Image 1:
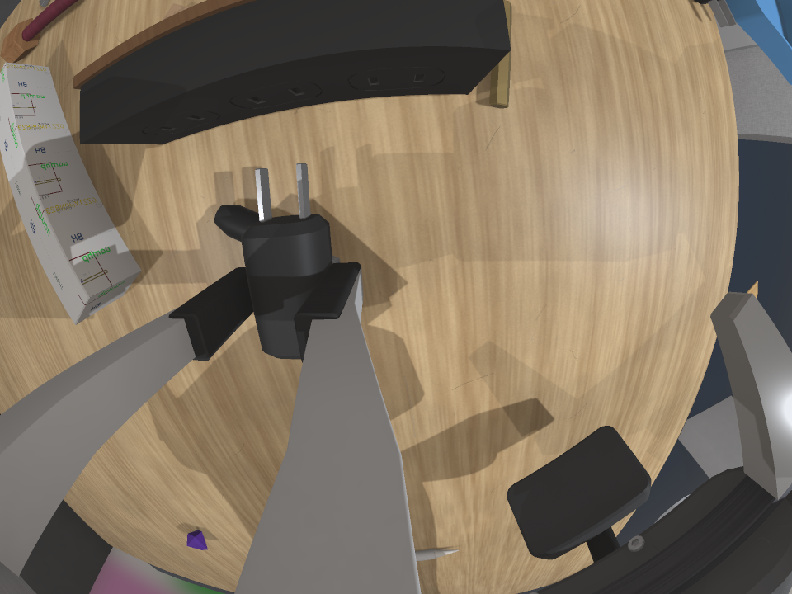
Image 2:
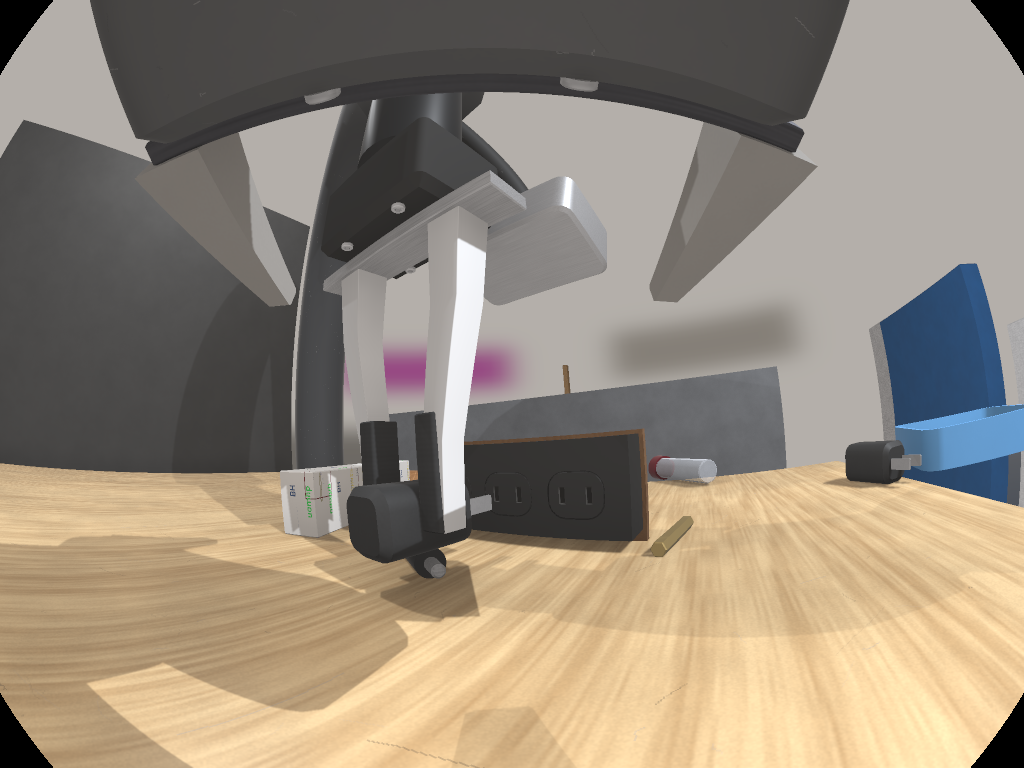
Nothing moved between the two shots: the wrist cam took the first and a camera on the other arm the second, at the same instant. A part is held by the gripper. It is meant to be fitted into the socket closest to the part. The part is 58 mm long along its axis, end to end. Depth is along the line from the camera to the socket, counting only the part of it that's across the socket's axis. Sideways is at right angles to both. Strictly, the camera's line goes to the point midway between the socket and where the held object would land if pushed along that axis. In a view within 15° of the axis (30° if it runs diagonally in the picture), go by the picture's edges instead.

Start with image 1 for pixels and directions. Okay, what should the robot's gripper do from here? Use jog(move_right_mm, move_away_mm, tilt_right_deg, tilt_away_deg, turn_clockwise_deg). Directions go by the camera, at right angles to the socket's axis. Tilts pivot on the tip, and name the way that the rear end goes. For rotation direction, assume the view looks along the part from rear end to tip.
jog(0.0, 0.0, 2, -1, 1)
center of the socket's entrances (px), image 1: (276, 96)
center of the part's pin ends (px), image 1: (281, 165)
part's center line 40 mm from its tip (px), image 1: (294, 294)
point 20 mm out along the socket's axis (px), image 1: (280, 160)
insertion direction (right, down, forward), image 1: [-0.07, -0.93, -0.36]
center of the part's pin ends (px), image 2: (479, 501)
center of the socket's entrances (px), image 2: (507, 494)
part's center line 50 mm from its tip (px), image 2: (382, 522)
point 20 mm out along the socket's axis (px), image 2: (481, 500)
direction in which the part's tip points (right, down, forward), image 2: [0.58, 0.09, 0.81]
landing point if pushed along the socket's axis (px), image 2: (507, 494)
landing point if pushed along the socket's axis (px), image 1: (276, 95)

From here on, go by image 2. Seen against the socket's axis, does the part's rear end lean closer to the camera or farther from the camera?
farther

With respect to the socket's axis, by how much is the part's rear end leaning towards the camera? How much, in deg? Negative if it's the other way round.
-2
